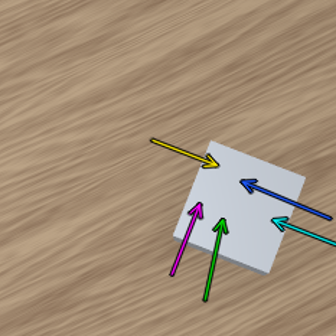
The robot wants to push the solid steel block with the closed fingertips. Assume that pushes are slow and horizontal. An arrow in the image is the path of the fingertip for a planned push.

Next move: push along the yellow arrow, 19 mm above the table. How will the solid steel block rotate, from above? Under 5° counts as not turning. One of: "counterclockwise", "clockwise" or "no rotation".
clockwise
